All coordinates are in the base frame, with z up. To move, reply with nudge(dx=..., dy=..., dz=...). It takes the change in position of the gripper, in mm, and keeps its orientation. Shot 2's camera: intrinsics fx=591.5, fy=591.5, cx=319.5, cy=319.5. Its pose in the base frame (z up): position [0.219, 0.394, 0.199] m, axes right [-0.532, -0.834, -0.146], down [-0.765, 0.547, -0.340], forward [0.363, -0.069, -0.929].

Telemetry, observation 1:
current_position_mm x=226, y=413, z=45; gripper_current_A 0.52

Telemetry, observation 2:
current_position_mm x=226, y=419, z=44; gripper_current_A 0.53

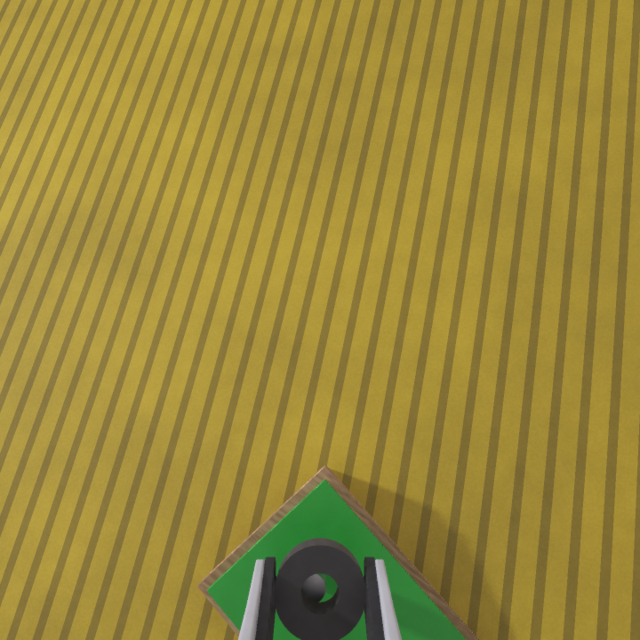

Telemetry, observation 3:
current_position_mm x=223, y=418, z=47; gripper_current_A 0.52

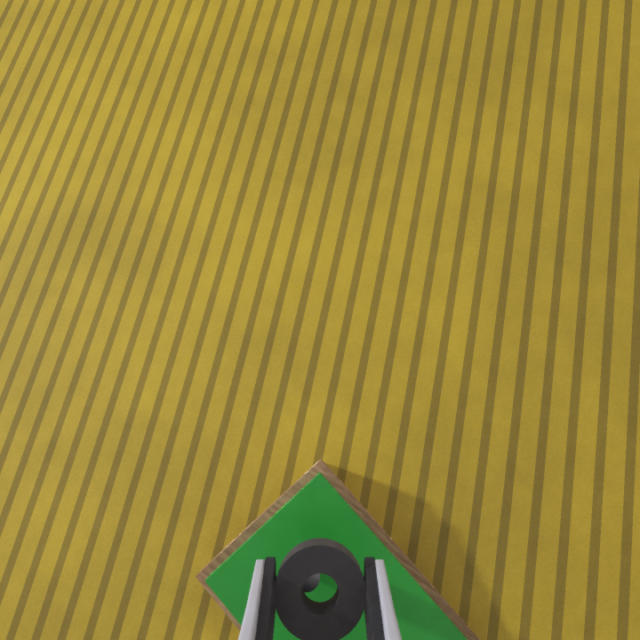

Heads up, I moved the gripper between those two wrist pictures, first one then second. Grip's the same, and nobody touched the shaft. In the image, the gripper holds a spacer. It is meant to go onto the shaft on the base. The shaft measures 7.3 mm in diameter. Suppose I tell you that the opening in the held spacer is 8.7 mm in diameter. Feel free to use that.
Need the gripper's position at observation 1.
x=226, y=413, z=45
